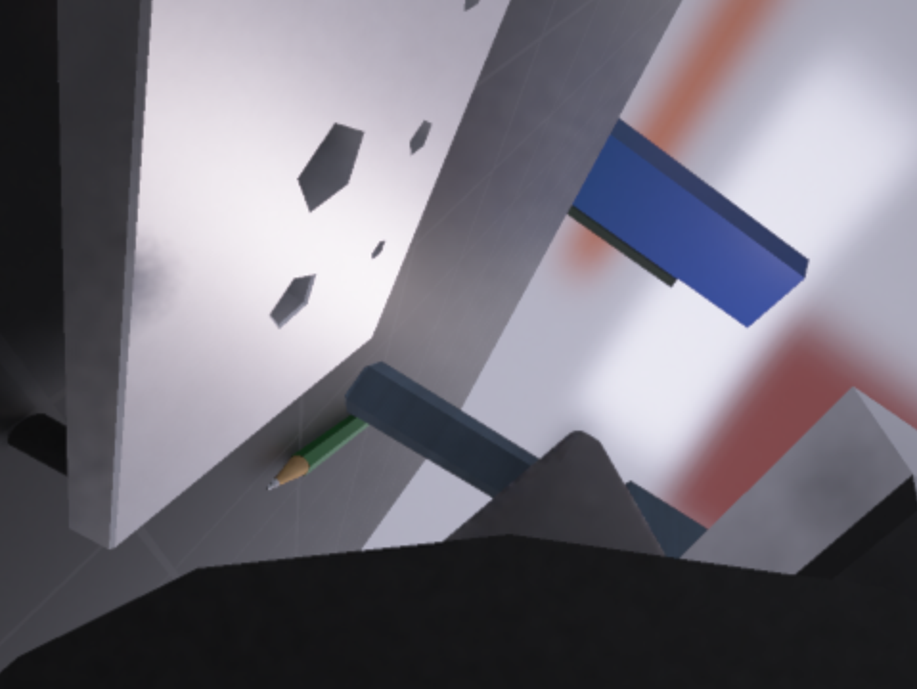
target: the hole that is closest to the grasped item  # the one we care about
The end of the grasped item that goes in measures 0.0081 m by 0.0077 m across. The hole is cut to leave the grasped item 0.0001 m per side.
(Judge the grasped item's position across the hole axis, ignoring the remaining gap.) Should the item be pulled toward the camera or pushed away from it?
pushed
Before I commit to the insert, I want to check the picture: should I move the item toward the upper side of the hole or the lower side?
Move it toward the upper side in the picture.
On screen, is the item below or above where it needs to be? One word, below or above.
below
